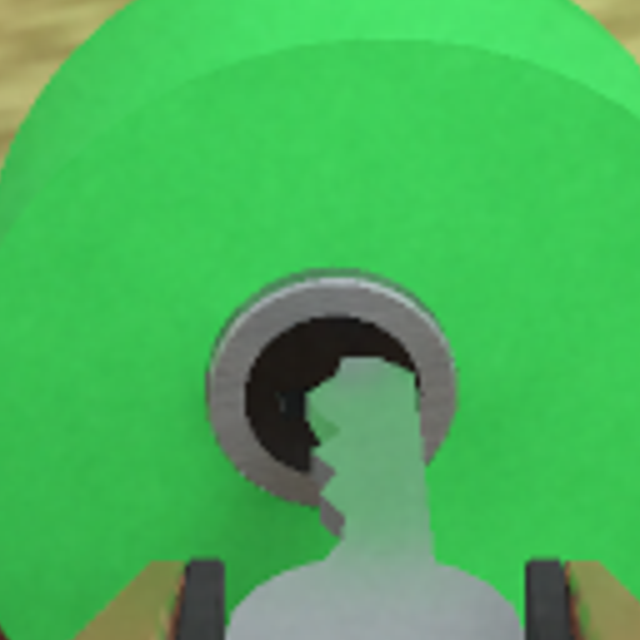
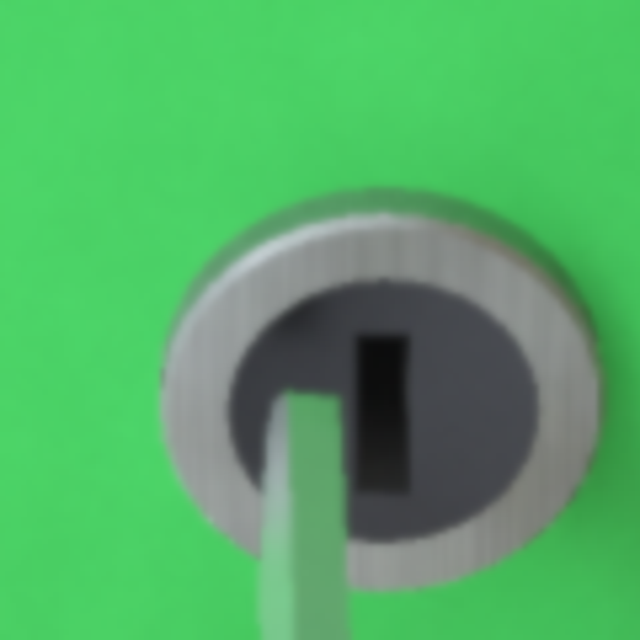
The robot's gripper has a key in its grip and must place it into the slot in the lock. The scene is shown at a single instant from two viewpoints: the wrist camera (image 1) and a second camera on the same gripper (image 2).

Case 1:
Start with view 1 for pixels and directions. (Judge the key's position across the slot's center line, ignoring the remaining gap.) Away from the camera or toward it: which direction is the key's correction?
Away from the camera.

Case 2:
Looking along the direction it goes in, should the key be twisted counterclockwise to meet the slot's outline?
Yes.

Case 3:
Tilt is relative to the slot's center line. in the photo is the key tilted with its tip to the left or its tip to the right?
right

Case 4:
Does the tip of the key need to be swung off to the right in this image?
No.

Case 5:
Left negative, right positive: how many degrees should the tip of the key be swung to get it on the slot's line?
-2.7°

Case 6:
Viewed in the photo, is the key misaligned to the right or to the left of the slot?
Right

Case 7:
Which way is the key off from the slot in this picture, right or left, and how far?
Right, 2.4 mm
